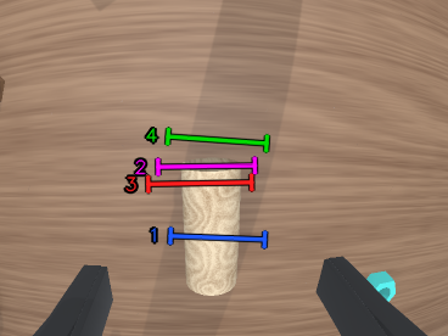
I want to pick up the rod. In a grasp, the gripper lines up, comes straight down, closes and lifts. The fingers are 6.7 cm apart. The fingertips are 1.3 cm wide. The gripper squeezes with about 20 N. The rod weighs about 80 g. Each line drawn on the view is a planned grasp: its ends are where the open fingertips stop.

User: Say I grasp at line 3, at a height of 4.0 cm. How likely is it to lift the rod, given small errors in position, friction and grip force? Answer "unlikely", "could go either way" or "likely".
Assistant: unlikely
